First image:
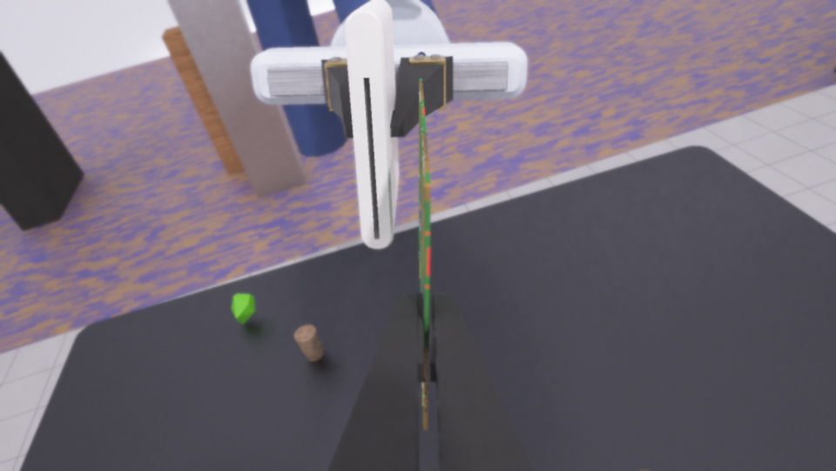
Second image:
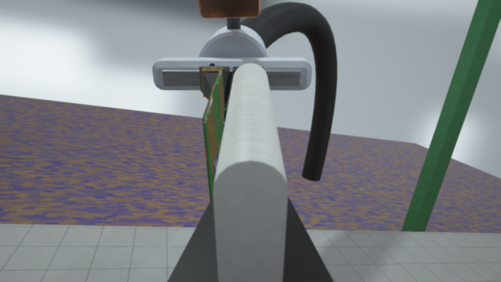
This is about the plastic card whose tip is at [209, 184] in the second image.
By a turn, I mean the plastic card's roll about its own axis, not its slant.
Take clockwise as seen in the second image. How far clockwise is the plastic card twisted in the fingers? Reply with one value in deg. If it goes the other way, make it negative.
-1

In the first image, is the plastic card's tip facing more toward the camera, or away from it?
Away

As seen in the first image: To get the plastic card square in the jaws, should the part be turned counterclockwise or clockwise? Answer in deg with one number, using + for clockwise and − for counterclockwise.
-1

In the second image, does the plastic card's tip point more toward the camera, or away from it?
Toward
